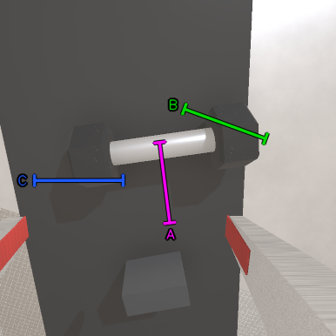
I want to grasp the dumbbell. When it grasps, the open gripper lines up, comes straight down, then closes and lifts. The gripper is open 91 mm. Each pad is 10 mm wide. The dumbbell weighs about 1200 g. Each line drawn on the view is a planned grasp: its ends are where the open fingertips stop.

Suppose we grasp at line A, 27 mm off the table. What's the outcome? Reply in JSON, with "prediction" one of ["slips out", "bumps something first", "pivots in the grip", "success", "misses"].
{"prediction": "bumps something first"}
